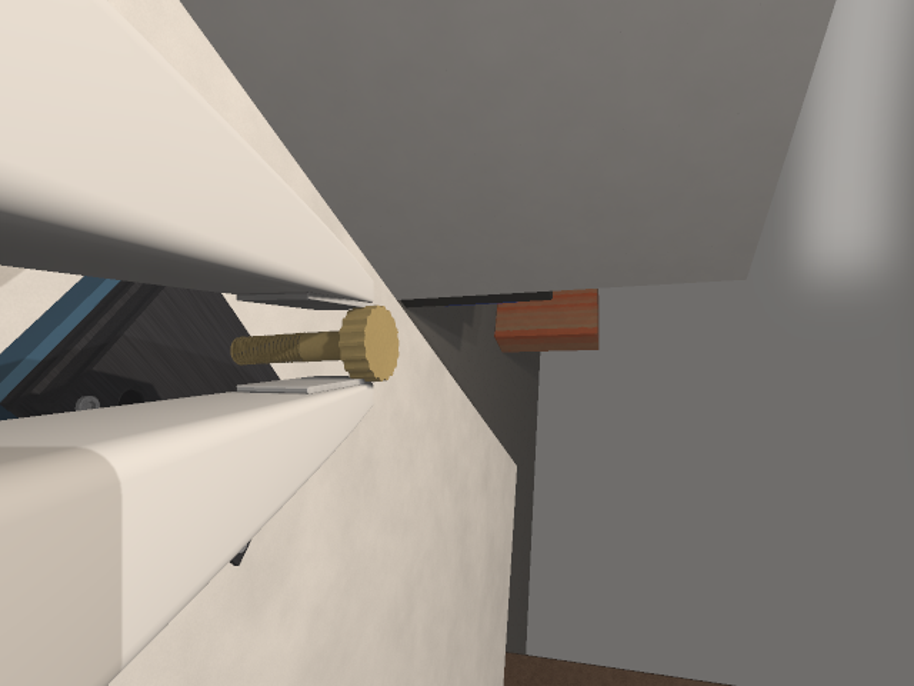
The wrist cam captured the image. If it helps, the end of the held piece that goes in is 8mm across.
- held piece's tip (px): (239, 350)
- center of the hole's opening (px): (135, 404)

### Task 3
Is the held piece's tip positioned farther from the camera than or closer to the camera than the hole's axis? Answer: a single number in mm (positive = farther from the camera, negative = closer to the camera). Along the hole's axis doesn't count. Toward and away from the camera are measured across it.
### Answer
5
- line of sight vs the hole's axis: 41.5°
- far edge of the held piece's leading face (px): (249, 351)
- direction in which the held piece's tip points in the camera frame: [-0.94, 0.05, 0.33]
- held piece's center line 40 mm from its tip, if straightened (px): (369, 347)
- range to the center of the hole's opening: 18.0 cm

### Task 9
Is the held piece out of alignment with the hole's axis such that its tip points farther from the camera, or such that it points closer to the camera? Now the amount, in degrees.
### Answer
farther, 1.9°
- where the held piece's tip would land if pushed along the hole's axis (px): (150, 353)
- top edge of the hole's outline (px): (135, 389)
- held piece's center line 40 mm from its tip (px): (366, 343)
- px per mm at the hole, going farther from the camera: 3.1
